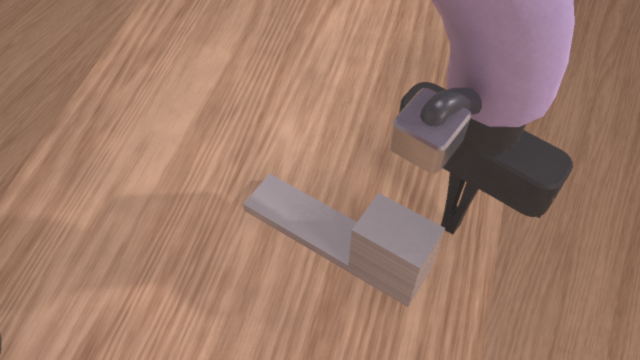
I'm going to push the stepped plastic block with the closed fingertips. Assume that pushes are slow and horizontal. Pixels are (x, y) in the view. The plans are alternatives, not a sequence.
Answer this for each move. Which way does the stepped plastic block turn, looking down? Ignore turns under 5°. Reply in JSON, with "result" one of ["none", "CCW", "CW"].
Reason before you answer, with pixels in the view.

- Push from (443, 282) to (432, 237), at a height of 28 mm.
Center of mass: (372, 243)
Looking along the push, its line passes 46 mm right of the center of mass.
Pushing on the right turns it counterclockwise.
Answer: {"result": "CCW"}

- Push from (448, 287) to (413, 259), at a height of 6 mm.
Center of mass: (372, 243)
Looking along the push, its line passes 20 mm right of the center of mass.
Pushing on the right turns it counterclockwise.
Answer: {"result": "CCW"}
